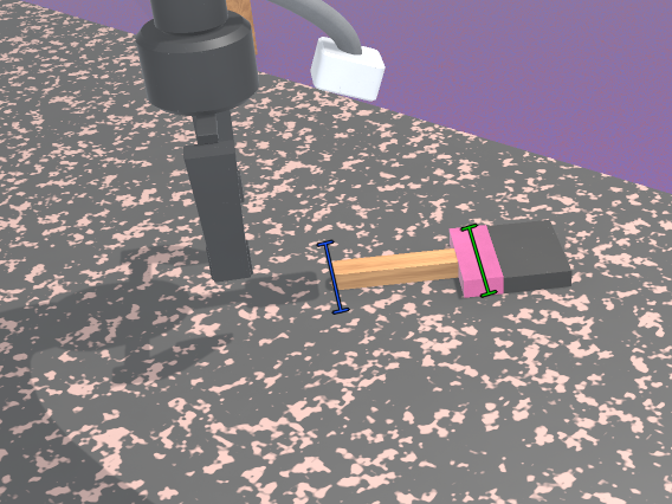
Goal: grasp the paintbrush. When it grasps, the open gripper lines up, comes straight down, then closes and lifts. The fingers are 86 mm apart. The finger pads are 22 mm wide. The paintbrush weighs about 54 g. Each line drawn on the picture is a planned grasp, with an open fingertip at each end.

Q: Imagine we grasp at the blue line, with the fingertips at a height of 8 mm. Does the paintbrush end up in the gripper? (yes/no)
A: yes
